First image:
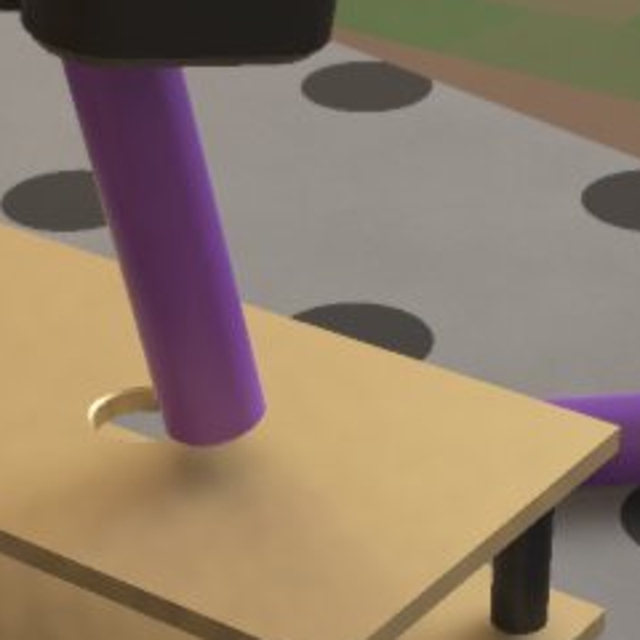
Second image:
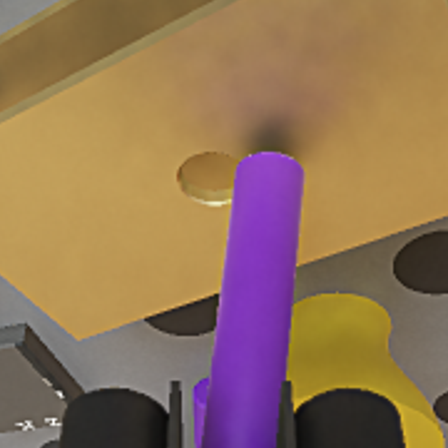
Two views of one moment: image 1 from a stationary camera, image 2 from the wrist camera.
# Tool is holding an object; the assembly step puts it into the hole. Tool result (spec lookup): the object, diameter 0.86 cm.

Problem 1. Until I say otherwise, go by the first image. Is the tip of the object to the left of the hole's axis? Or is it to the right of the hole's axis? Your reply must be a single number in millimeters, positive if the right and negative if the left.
6
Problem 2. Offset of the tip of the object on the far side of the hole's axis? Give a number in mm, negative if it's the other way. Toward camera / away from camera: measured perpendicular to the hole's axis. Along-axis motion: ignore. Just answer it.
-6
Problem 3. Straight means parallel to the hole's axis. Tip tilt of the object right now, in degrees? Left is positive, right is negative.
-11°
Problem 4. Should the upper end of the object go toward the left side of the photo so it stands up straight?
No
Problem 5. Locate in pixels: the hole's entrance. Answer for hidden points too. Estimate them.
x=143, y=413
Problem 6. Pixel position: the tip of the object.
x=217, y=422
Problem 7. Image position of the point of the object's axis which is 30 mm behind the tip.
x=128, y=89
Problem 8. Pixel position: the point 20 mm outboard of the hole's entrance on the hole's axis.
x=131, y=197
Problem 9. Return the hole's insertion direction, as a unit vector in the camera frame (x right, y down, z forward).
[0.04, 0.82, 0.57]
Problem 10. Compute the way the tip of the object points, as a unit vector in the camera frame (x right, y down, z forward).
[0.23, 0.79, 0.57]
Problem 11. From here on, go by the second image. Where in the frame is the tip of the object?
x=270, y=170
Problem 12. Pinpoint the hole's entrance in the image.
x=212, y=179
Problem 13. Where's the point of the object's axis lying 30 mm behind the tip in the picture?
x=246, y=391
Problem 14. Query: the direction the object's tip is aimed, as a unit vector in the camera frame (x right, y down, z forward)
[0.13, -0.92, 0.36]
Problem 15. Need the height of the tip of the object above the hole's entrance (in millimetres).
2 mm
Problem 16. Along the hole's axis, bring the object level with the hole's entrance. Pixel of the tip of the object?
x=270, y=158
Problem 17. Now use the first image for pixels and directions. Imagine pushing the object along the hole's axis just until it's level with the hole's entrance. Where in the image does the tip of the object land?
x=218, y=444
